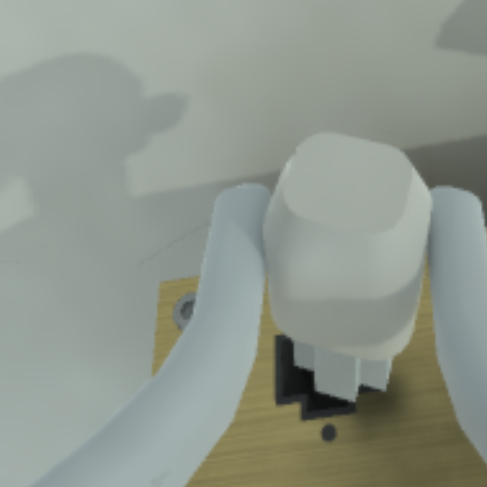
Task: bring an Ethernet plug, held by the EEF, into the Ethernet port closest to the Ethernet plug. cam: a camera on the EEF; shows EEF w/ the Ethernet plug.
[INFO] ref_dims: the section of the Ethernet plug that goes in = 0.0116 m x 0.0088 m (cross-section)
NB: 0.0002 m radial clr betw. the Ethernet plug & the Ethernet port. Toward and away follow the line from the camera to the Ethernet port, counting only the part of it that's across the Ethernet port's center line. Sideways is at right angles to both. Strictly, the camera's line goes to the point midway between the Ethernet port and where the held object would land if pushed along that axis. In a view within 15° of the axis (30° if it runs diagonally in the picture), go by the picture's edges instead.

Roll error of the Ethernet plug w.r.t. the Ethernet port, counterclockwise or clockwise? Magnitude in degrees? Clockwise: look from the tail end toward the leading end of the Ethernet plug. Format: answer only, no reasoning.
clockwise, 18 deg

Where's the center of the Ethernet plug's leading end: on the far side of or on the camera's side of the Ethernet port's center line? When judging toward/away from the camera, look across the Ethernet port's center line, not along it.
camera's side

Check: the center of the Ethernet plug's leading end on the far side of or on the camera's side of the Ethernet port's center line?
camera's side

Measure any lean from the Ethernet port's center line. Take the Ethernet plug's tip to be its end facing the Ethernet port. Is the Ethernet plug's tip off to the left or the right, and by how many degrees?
The left, 13°

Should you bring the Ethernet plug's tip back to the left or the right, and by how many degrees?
The right, 13°

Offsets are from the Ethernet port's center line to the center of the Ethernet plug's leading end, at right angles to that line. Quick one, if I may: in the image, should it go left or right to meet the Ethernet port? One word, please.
left

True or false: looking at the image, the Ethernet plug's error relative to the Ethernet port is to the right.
True

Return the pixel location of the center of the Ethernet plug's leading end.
[346, 352]

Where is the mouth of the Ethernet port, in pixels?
[325, 362]

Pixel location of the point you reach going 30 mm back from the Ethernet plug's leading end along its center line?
[348, 221]

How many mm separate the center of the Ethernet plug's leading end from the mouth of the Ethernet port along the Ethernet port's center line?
6.9 mm

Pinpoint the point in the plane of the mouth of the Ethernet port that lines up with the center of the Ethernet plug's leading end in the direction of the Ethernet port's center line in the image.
[357, 372]
